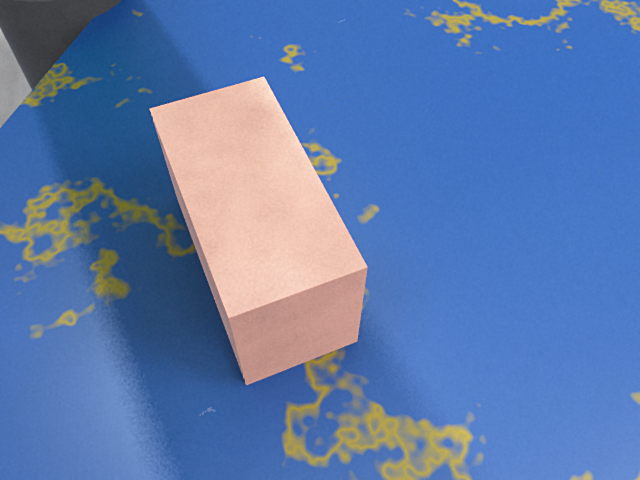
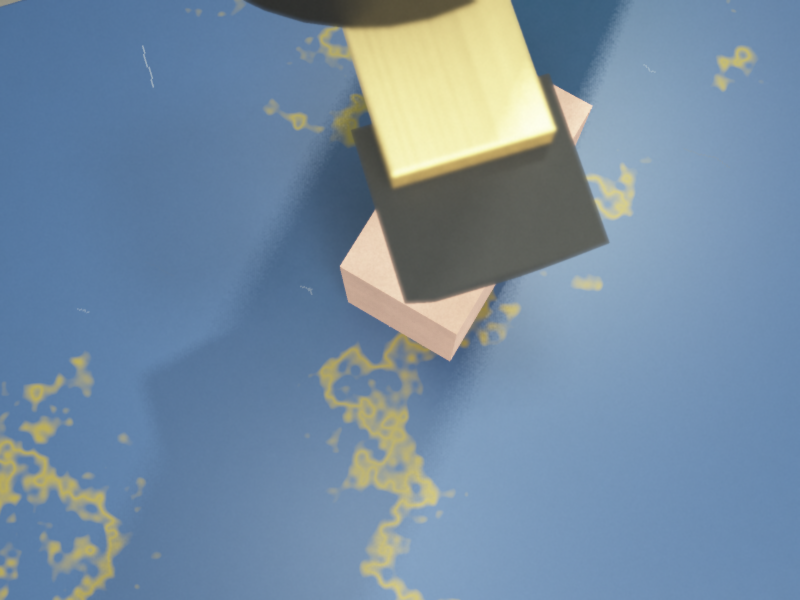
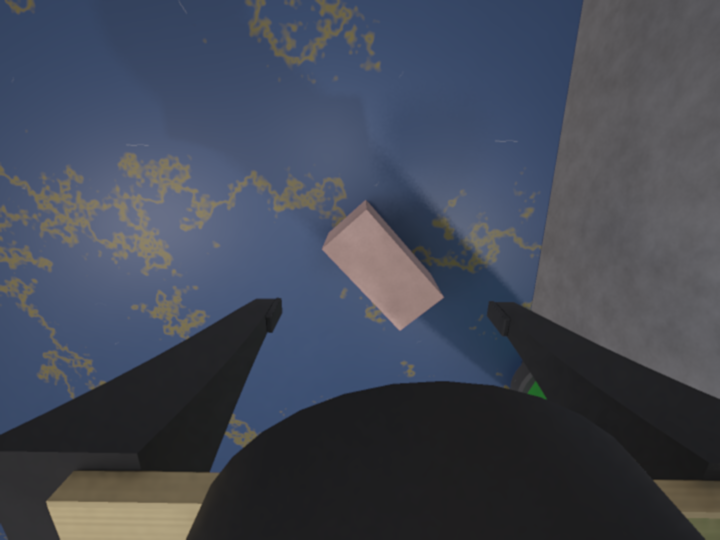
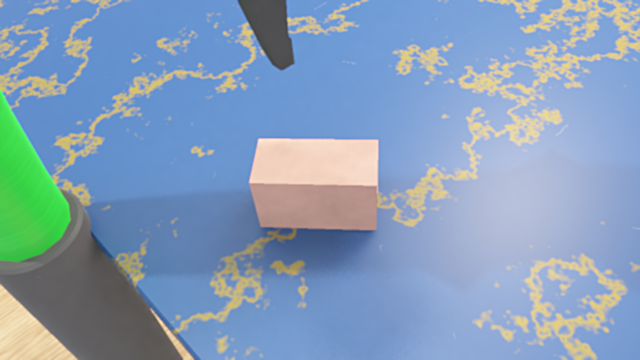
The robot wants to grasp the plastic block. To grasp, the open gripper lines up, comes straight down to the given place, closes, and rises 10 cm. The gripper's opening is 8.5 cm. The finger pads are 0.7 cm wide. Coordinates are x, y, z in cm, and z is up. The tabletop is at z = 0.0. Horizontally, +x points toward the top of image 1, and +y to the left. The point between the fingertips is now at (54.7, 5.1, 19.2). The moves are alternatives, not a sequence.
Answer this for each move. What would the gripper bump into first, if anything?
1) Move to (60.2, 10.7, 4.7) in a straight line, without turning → The plastic block
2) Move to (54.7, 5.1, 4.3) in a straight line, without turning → Nothing
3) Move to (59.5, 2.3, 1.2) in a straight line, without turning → The plastic block
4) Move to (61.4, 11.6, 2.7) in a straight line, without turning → The plastic block
